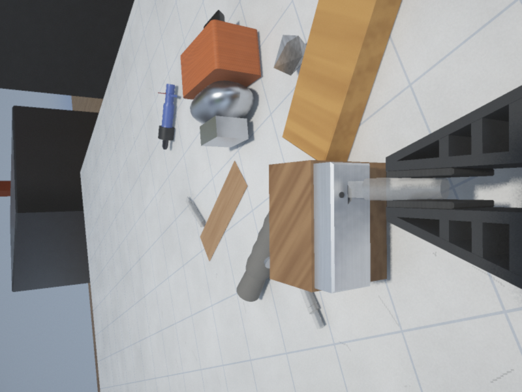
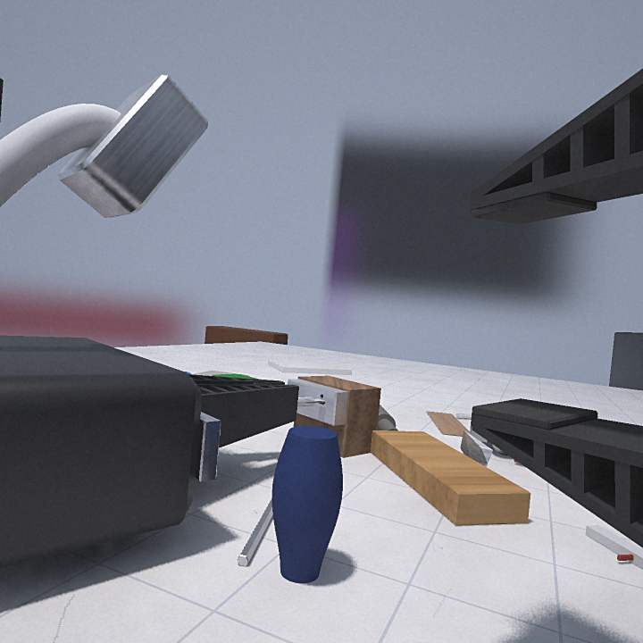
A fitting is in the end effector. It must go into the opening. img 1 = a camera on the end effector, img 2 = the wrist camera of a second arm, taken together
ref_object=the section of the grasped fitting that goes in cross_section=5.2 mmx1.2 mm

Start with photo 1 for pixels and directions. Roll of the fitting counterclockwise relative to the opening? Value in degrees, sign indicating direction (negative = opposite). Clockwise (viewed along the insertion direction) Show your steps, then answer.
Across its tip, its midline runs from [349, 181] to [349, 197]
Matched to the opening, that would run from [349, 181] to [349, 197]
So it's rolled about 0°
=> 0

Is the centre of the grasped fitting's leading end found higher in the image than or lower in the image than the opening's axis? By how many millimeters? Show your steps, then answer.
Tip at [349, 189], opening at [349, 194]
Gap along the axis ≈ 1.5 mm
Pushed straight in, it lands at [346, 189]
Its miss has a component of 5.2 px up in the image
Scale that way ≈ 3.07 px/mm
Offset = 5.2 / 3.07 = 1.7 mm
=> 1.7 mm higher

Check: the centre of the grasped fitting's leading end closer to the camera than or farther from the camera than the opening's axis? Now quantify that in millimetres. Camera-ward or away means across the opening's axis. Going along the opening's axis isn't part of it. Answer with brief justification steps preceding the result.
Photo 1: tip at [349, 189], opening at [349, 194]
Photo 2: tip at [321, 400], opening at [321, 402]
Let g be the gap along the axis, d the offset away from photo 1's camera, and s the offset downward in photo 1
s ≈ -1.7 mm
In photo 1 it looks -0.1 mm out along the axis: 0.7 g + 0.71 d + 0.01 s = -0.1
In photo 2 it looks -1.0 mm across the axis (down is positive): 0.97 d - 0.26 s = -1.0
Solving: g = 1.4 mm, d = -1.5 mm
=> 1.5 mm closer
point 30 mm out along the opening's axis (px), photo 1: [430, 195]
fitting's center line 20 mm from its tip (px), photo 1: [399, 189]
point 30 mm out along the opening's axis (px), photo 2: [277, 406]
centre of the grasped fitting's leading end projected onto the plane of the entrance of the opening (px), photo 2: [323, 400]

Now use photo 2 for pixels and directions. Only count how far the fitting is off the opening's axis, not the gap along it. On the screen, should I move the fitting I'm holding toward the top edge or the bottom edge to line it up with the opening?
bottom

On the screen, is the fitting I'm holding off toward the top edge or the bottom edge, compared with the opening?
top
